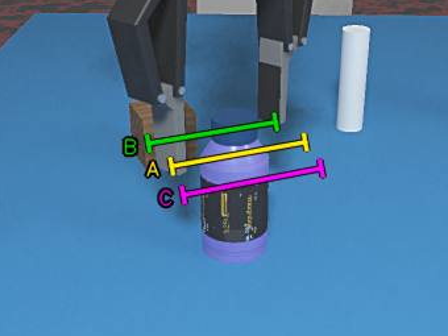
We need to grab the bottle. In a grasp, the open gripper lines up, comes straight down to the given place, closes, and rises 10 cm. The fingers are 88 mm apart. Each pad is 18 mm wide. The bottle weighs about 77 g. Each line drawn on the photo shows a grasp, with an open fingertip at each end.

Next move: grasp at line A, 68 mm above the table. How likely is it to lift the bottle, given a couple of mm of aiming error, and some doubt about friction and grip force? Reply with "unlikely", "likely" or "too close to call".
likely
